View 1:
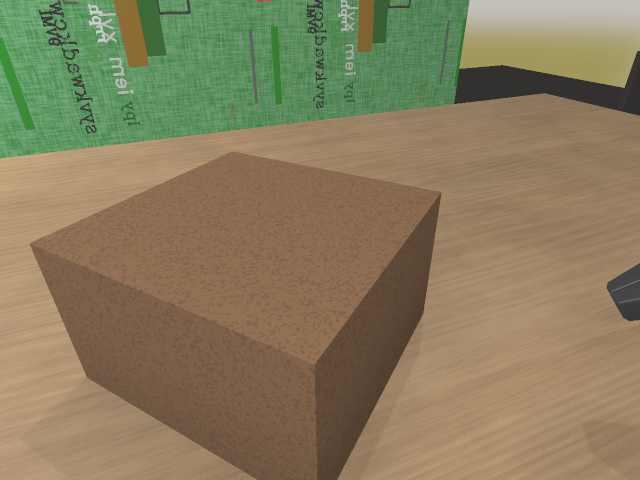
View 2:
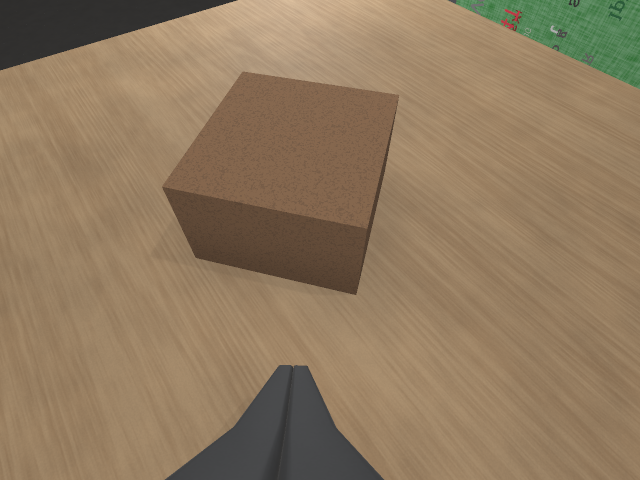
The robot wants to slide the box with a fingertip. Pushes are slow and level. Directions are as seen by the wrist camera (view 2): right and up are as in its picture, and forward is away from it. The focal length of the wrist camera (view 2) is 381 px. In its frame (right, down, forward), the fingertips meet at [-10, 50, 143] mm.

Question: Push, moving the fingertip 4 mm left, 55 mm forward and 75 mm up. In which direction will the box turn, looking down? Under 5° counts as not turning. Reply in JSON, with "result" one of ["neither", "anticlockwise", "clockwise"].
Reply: {"result": "neither"}
